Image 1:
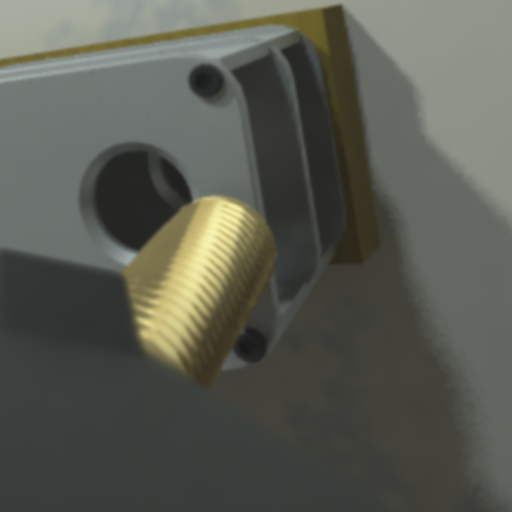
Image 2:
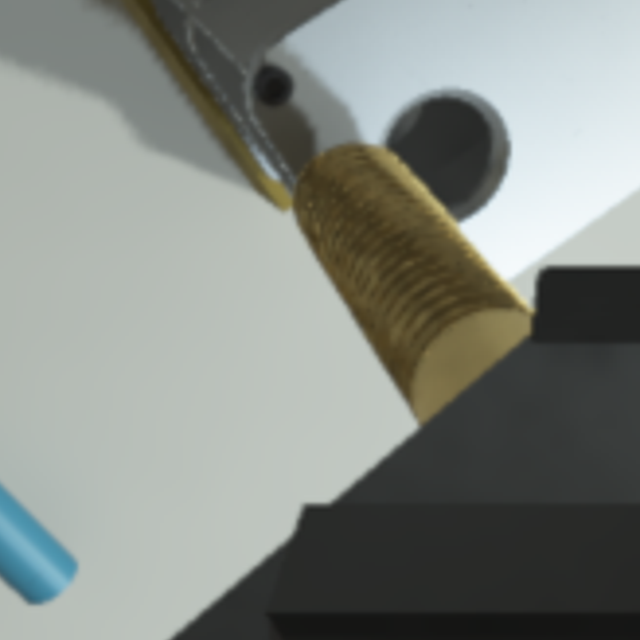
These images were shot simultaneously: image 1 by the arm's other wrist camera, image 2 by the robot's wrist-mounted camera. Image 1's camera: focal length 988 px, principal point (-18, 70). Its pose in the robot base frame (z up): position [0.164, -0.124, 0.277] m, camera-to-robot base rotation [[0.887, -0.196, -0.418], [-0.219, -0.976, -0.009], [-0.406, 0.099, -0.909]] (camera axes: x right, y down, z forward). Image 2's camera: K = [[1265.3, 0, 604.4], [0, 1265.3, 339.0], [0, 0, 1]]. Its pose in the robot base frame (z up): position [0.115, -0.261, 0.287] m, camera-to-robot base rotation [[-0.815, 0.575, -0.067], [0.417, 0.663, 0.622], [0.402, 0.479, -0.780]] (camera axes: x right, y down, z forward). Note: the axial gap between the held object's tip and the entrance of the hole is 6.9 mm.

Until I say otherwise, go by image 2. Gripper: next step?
Swing the held object's rear end 4 degrees to the right, pivoting on its tip. Shift the held object 19 mm to the right and 1 mm toward the top of the picture. Then guide it straight in.
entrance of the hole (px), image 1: (137, 205)
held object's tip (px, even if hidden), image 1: (221, 247)
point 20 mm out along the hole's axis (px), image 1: (98, 231)
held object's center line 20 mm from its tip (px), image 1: (195, 283)
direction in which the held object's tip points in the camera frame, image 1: [0.43, -0.13, 0.89]
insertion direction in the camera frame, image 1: [0.49, -0.11, 0.87]
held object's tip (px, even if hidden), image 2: (351, 198)
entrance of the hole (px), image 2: (444, 159)
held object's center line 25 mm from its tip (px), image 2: (396, 258)
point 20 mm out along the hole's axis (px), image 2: (491, 199)
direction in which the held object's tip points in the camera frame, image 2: [-0.42, -0.44, 0.79]
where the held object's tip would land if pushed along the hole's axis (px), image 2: (337, 184)
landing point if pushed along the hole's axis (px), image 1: (232, 237)

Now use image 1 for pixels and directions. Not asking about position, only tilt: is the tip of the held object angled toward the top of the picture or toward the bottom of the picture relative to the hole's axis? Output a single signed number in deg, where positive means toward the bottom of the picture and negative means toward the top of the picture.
-1

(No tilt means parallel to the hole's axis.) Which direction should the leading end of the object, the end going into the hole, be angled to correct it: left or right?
right
